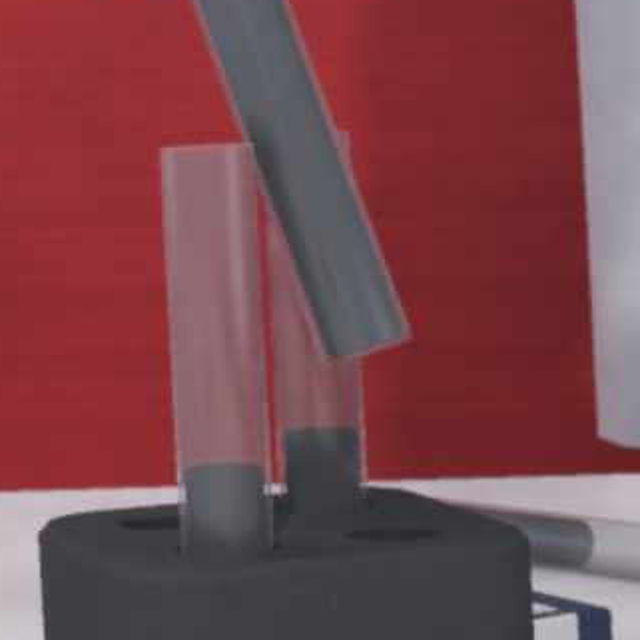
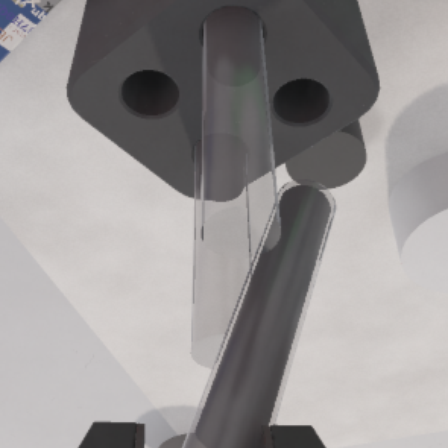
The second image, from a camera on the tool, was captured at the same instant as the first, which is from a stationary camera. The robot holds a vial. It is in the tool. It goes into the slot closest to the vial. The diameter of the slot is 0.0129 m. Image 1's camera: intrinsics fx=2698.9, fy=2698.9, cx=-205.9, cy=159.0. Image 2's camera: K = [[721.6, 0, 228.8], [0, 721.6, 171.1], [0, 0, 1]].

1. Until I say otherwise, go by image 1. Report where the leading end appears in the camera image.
(368, 353)

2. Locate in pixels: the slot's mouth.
(394, 531)

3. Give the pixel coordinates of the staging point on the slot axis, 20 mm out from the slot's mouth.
(386, 386)

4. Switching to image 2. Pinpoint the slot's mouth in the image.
(301, 103)

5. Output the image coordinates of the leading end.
(307, 199)

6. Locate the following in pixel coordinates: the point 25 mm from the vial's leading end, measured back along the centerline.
(277, 291)

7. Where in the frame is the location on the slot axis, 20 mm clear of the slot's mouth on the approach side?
(310, 164)

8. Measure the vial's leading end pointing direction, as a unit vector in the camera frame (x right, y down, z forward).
[0.30, -0.64, 0.71]

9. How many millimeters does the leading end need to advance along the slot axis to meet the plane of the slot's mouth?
25 mm

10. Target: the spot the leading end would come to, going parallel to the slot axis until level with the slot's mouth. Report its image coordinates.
(297, 120)

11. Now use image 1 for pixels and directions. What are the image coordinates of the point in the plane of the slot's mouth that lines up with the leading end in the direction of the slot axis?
(378, 538)

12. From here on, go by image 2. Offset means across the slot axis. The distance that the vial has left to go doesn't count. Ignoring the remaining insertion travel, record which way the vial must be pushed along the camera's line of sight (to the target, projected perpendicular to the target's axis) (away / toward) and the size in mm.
Toward, 5 mm

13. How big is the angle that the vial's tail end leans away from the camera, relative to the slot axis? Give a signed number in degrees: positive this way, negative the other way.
-5

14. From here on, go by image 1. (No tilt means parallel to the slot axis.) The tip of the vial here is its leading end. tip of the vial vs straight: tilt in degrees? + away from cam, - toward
-7°

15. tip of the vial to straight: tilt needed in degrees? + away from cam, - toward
+7°
